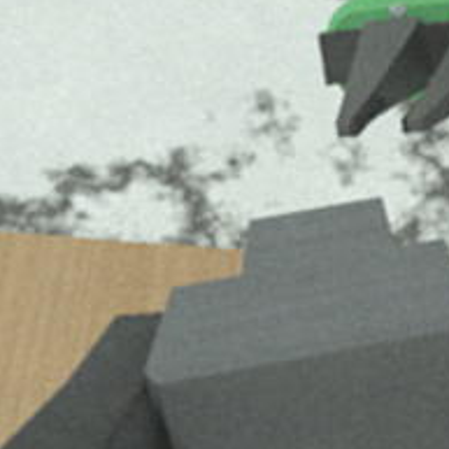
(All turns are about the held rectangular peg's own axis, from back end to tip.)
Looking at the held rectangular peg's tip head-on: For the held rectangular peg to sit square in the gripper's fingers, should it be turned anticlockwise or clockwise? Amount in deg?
Anticlockwise, 6.6°

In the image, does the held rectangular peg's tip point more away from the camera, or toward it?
Away
